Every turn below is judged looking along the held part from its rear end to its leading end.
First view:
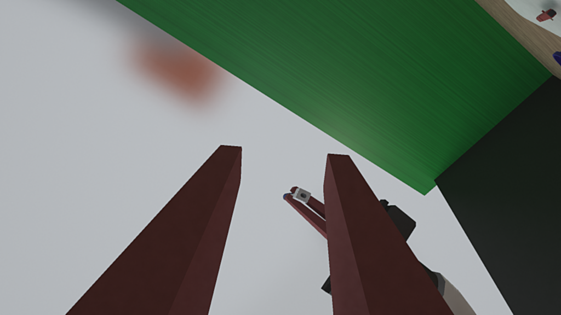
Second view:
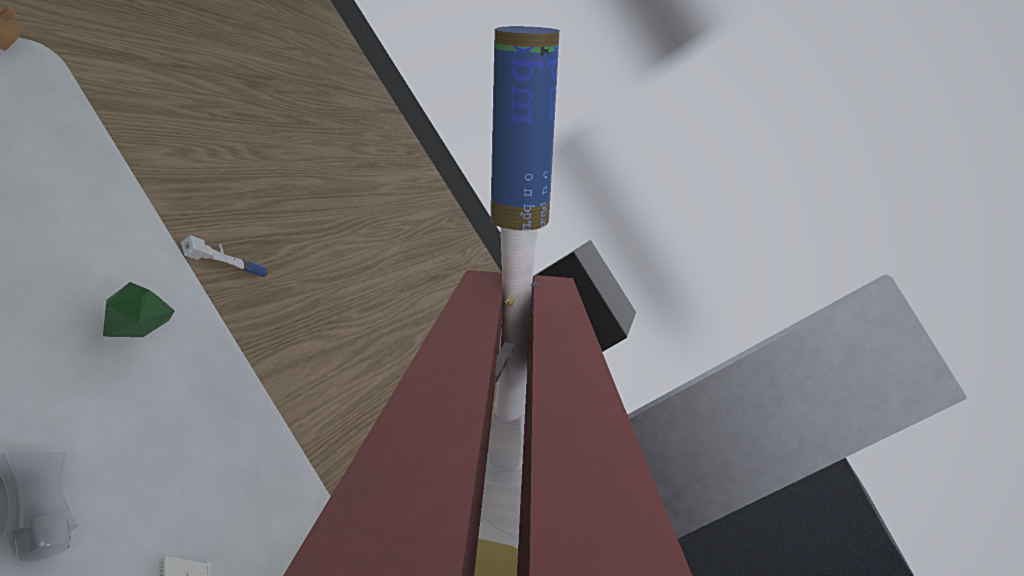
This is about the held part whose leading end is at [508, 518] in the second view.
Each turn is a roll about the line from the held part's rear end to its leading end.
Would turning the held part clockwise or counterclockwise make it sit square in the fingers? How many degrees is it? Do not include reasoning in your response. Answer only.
12° counterclockwise
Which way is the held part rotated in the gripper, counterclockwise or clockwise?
clockwise
